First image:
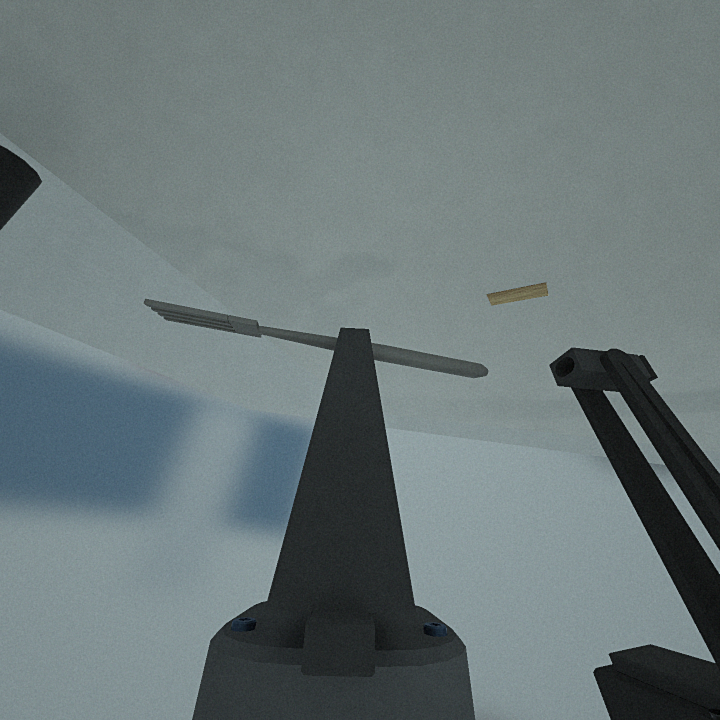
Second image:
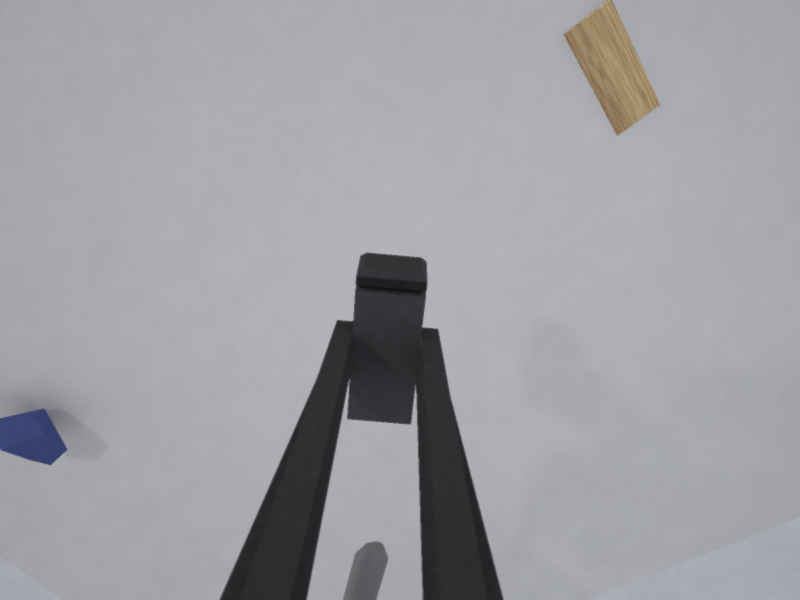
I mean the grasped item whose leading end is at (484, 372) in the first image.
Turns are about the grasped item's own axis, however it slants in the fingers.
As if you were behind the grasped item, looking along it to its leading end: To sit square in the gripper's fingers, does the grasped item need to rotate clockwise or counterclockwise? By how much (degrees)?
counterclockwise, 22 degrees
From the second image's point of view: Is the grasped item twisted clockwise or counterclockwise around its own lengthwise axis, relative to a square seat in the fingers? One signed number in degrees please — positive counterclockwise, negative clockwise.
+22
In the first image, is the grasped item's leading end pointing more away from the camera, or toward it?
away
